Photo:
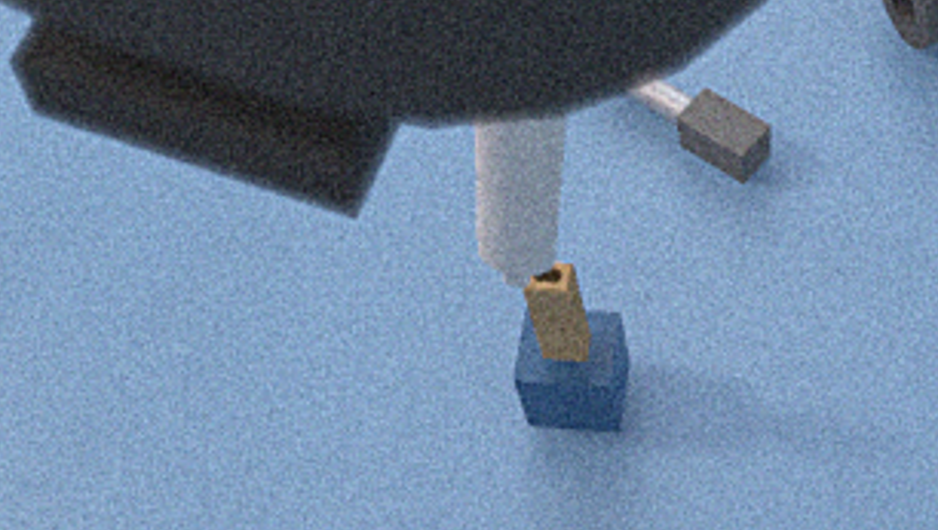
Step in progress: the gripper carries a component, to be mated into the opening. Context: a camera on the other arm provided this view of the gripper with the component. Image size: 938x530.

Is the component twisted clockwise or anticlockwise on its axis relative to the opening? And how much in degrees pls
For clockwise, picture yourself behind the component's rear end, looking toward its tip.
Unclear from this view: somewhere between 29° clockwise and 3° anticlockwise. I'd look again from closer, or from another side.

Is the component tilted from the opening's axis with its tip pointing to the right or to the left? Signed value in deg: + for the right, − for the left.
-8

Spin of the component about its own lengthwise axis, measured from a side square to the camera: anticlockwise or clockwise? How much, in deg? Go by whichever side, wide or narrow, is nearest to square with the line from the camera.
Unclear from this view: probably between 33° clockwise and 1° clockwise. I'd look again from closer, or from another side.

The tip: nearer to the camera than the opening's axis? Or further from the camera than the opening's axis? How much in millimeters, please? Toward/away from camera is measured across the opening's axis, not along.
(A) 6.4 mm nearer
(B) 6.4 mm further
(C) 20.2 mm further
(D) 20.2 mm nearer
A

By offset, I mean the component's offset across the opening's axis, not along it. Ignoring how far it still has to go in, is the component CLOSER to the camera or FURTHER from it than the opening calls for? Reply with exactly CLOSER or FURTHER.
CLOSER

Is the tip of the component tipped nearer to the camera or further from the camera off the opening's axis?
further

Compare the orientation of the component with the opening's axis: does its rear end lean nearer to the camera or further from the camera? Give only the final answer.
nearer

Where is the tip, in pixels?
(516, 282)

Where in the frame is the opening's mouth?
(547, 275)

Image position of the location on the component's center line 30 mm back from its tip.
(519, 168)

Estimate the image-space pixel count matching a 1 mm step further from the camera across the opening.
6.0

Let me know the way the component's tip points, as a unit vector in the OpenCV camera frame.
[-0.11, 0.40, 0.91]

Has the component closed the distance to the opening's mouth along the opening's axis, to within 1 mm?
no

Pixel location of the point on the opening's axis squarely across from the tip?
(536, 234)

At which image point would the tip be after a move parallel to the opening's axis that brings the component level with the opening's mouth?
(528, 321)
